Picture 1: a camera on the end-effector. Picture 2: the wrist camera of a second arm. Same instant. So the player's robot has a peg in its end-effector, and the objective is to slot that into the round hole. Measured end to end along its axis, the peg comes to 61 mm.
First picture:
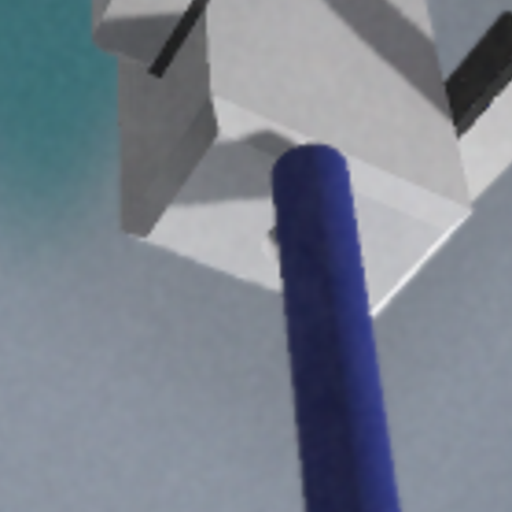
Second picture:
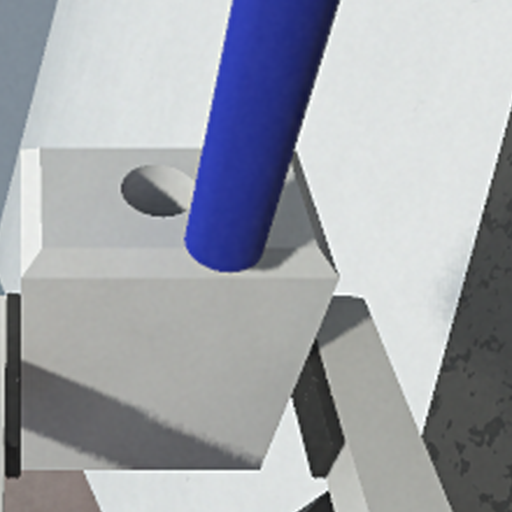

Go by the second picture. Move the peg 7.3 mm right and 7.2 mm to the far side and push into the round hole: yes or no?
No. That move goes the wrong way. Move the peg 7.3 mm left and 7.2 mm to the far side. Then guide it straight in.
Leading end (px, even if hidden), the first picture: (308, 167)
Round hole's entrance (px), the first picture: (301, 243)
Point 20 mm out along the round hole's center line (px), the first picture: (318, 389)
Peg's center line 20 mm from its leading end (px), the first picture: (327, 316)
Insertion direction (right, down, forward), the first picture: [-0.01, -0.81, 0.58]
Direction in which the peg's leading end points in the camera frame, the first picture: [-0.01, -0.81, 0.58]
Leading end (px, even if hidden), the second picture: (221, 250)
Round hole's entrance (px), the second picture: (158, 190)
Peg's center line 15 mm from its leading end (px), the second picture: (252, 131)
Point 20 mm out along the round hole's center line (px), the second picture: (185, 25)
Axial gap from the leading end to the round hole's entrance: 0.4 mm
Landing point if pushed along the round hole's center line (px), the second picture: (221, 252)
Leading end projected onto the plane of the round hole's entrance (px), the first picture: (308, 165)

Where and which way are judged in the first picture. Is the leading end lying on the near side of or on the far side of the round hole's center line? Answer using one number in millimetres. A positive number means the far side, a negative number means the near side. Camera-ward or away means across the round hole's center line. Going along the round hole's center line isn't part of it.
-10.2

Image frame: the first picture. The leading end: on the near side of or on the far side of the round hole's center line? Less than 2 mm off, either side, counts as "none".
Near side

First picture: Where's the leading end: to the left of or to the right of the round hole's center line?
Right
